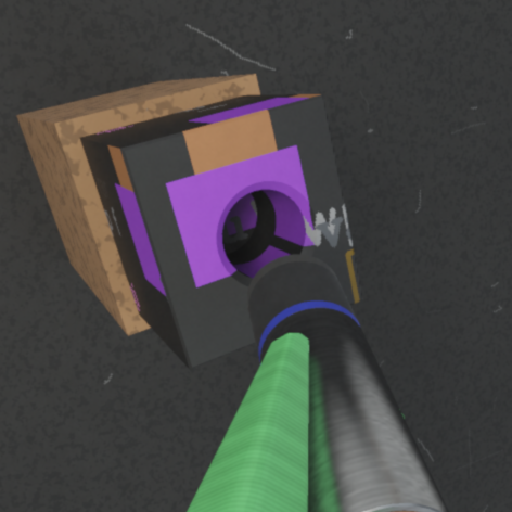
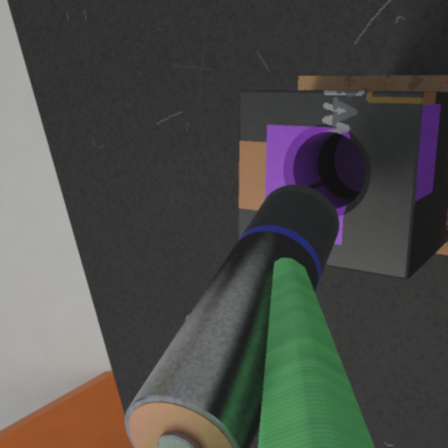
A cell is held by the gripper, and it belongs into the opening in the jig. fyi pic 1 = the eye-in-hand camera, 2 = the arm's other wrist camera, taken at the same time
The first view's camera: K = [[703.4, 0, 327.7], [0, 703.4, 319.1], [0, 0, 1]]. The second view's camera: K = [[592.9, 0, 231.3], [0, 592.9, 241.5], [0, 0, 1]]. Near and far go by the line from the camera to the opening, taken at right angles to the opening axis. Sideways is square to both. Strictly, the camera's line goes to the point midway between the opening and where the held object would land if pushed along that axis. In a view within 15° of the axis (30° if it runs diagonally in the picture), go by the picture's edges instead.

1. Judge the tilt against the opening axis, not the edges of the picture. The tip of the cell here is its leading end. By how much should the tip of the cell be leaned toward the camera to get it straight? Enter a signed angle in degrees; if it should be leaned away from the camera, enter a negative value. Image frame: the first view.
7°
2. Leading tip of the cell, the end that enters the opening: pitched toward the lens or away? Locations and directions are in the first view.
Away
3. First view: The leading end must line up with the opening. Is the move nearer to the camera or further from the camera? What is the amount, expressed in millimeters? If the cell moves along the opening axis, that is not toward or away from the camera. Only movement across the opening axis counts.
2 mm further
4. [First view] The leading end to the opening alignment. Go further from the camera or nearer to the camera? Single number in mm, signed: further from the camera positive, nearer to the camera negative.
2
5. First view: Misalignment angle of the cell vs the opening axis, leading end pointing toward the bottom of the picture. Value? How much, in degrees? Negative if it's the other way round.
-19
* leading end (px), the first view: (293, 296)
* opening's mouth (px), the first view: (268, 236)
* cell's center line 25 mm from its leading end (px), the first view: (319, 369)
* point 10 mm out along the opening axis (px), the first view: (286, 244)
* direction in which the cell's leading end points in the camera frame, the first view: [-0.21, -0.51, 0.84]
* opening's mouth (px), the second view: (325, 171)
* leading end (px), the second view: (299, 220)
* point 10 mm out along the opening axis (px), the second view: (309, 176)
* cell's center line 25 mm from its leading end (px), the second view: (266, 283)
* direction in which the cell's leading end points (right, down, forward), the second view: [0.34, -0.51, 0.78]
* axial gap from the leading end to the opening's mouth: 27 mm
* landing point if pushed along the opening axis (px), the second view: (342, 202)
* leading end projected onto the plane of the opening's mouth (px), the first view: (243, 268)
